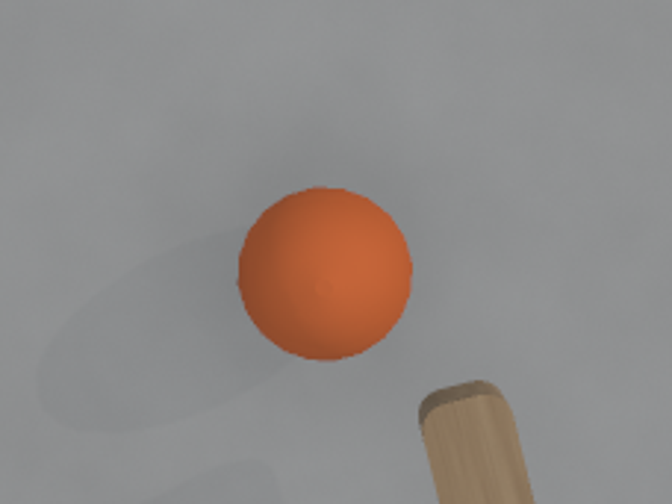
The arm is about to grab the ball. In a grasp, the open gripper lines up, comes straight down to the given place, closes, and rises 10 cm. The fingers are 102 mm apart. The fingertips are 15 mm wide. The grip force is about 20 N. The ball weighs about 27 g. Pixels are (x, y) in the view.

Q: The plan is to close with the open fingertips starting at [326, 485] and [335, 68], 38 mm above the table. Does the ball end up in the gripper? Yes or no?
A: No
